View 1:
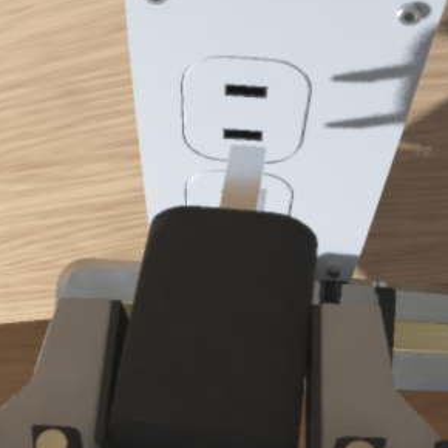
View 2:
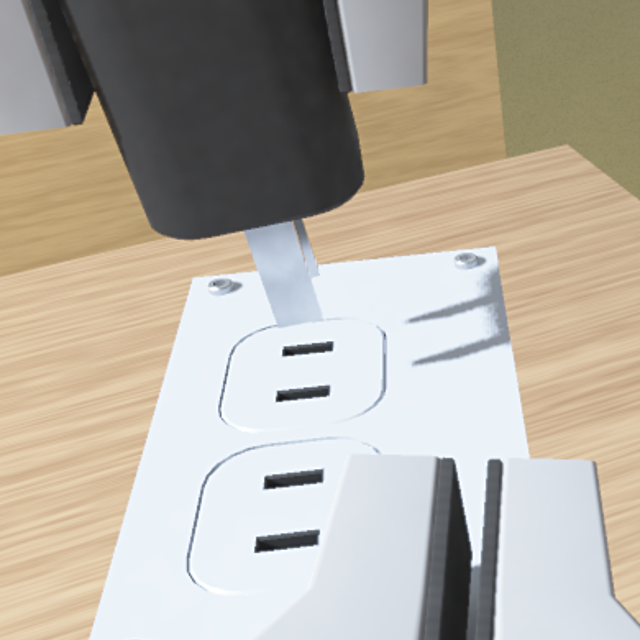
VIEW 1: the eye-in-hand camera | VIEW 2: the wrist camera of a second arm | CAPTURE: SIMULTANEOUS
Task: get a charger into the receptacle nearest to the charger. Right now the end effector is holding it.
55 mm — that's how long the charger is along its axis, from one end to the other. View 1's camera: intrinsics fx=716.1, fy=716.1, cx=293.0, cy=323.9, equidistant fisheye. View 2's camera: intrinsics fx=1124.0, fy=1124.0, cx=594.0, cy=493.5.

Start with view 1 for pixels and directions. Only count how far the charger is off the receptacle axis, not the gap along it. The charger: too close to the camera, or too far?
Too far
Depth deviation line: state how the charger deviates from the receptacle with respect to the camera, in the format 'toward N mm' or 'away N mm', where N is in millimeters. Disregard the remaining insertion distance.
away 1.3 mm
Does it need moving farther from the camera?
No.
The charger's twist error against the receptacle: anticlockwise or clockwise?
The twist error is anticlockwise.
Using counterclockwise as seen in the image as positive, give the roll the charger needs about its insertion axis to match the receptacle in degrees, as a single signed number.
-4
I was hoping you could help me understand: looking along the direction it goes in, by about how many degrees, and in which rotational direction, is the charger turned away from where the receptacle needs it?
4° counterclockwise
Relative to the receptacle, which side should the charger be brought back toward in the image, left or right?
Left
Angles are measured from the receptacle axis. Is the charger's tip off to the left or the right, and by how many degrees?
The right, 4°
